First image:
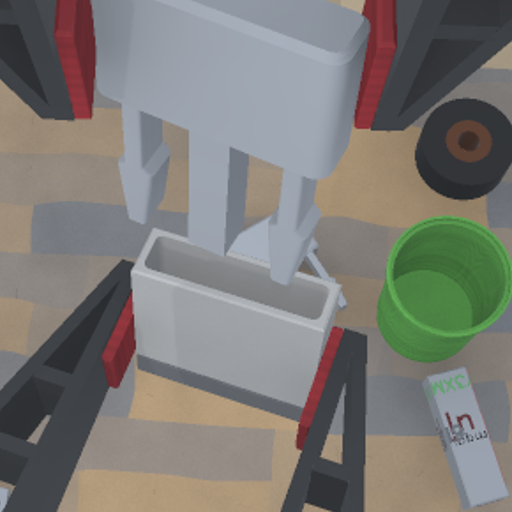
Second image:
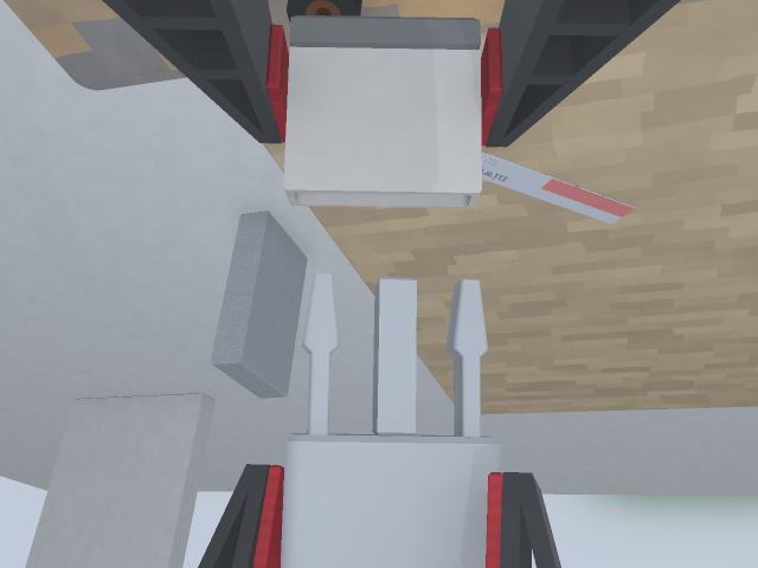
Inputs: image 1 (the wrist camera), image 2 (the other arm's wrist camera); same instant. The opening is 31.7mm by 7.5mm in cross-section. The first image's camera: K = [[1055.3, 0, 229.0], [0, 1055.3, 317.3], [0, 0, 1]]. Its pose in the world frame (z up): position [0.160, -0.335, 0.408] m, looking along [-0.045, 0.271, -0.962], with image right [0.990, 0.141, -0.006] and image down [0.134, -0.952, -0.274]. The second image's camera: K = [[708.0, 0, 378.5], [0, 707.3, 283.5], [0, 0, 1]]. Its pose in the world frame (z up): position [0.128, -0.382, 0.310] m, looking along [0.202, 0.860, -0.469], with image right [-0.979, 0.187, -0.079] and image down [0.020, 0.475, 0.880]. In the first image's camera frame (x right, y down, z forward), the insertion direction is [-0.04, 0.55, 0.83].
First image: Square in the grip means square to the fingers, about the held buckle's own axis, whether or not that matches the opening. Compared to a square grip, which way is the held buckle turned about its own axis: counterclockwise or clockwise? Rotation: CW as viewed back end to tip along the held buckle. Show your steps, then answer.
Across its tip, its midline runs from [138, 203] to [297, 270]
Square in the fingers, that would run from [126, 232] to [305, 239]
So it's rolled about 26° clockwise
Final answer: Clockwise
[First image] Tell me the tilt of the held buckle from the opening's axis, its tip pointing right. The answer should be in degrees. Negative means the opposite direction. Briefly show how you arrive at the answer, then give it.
Tip at [216, 236]
30 mm back along its center line: [222, 96]
If it were straight, that would be at [222, 96]
The difference has a component of 0.0 px left
At about 7.56 px/mm, that's 0.0 / 7.56 = 0.0 mm
Its back end leans asin(0.0 / 30) = 0° that way
Final answer: 0
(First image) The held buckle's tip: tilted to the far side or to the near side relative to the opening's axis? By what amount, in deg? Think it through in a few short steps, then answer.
Tip at [216, 236]
30 mm back along its center line: [222, 96]
If it were straight, that would be at [222, 96]
The difference has a component of 0.0 px to the far side
At about 5.41 px/mm, that's 0.0 / 5.41 = 0.0 mm
Its back end leans asin(0.0 / 30) = 0° that way
Final answer: 0 deg
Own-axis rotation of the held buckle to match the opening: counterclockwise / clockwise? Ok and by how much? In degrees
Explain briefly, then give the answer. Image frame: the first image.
Across its tip, its midline runs from [138, 203] to [297, 270]
Matched to the opening, that would run from [133, 211] to [301, 262]
So it's rolled about 7° clockwise
Final answer: 7 deg counterclockwise
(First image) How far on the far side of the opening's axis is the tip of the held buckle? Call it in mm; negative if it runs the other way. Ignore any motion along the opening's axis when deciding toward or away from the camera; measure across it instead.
-3.9
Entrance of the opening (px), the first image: [236, 276]
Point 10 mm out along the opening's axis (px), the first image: [239, 240]
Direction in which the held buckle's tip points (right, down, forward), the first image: [-0.04, 0.55, 0.83]
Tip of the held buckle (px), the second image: [395, 280]
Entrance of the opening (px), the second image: [382, 199]
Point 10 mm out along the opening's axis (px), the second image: [381, 253]
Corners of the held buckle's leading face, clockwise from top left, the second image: [314, 273], [480, 280], [470, 287], [312, 280]
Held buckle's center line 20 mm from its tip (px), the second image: [393, 399]
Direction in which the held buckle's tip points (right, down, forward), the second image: [0.02, -0.98, 0.18]
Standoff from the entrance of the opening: 15.8 mm
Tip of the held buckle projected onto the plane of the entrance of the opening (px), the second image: [396, 191]
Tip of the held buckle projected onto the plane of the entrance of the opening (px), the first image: [213, 294]
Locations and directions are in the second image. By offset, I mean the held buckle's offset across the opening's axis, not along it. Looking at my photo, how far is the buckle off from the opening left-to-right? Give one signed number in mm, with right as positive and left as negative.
+2.5 mm
